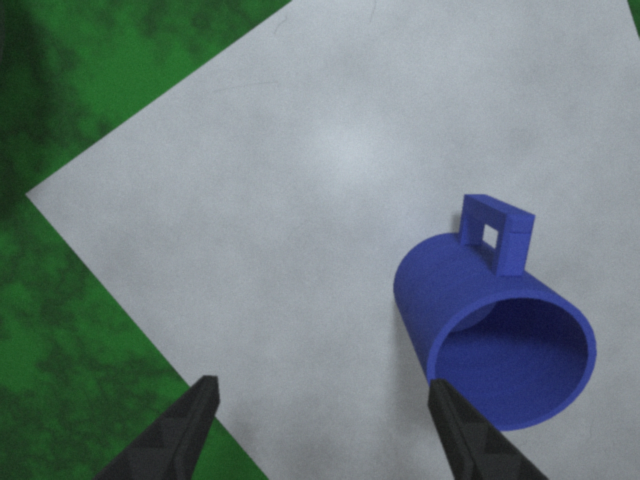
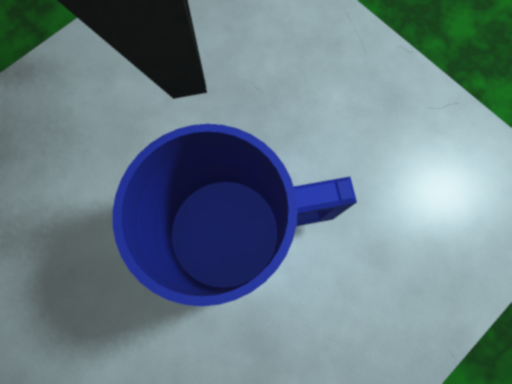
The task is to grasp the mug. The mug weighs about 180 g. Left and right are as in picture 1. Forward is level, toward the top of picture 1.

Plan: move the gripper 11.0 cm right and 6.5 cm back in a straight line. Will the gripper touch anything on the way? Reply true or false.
false
